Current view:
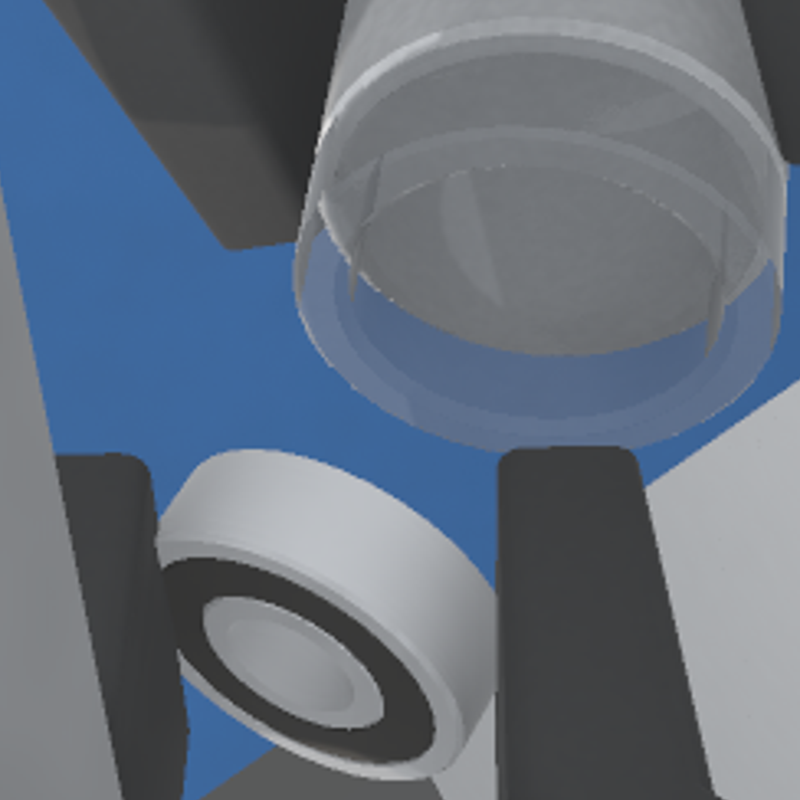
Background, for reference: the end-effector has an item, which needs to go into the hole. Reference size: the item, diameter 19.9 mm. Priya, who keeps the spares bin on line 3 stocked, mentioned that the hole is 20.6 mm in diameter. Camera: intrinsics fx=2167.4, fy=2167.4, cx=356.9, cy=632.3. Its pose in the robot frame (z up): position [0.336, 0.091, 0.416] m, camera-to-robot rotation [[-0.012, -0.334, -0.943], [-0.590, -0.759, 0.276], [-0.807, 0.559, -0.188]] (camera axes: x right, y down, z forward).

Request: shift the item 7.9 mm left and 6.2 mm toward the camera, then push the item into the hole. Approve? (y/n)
No. That move goes the wrong way. Tilt the item's rear end 20 degrees right and 2 degrees toward the camera, pivoting on its leading end. Shift the item 7.9 mm right and 6.2 mm toward the camera. Then slide it straight in.
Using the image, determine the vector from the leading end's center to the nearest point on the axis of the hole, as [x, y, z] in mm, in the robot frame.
[5.7, -4.7, -6.8]
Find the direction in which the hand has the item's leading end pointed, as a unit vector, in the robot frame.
[-0.19, 0.43, -0.89]
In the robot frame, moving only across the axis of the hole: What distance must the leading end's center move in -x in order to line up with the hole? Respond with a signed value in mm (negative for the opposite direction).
-5.7
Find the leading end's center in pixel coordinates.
[345, 579]
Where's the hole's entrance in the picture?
[533, 312]
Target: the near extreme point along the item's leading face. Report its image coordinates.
[352, 475]
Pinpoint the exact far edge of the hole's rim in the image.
[511, 426]
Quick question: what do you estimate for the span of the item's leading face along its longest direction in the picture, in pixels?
371 px
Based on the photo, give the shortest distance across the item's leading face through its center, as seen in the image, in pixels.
177 px
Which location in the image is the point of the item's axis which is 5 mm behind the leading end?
[300, 650]
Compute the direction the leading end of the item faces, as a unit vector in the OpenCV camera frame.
[0.47, -0.76, 0.46]
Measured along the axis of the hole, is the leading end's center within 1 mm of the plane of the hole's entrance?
no
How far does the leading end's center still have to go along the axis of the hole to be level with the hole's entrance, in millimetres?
15.1 mm
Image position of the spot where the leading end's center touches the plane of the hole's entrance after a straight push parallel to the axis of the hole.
[382, 362]
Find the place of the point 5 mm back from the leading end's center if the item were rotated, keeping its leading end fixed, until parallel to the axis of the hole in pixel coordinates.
[331, 658]
